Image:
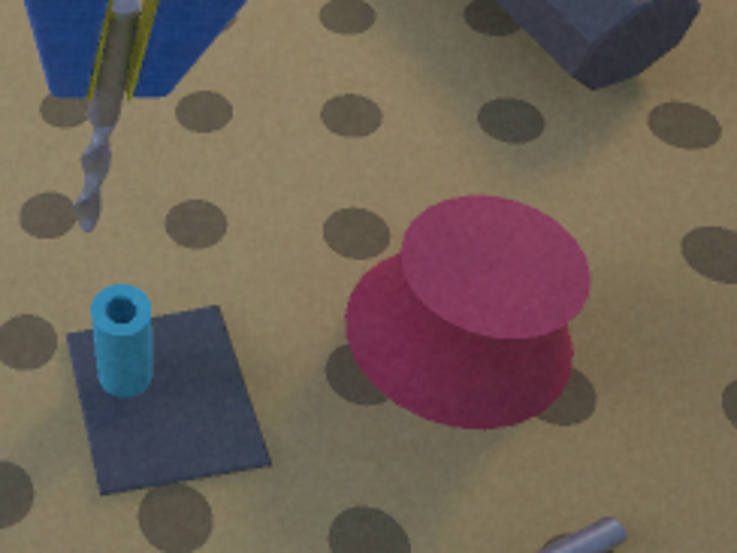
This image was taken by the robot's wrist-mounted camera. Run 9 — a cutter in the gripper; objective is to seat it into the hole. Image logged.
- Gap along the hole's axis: 31.3 mm
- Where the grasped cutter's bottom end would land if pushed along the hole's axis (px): (92, 295)
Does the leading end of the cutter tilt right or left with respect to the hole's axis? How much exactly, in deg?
Left, 9°
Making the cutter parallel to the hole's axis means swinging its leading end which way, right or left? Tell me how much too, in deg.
Right, 9°
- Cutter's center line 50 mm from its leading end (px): (113, 53)
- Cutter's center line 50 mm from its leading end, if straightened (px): (66, 57)
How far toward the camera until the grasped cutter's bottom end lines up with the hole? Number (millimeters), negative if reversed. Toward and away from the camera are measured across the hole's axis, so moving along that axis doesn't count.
4.5
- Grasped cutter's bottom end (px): (84, 222)
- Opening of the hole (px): (121, 309)
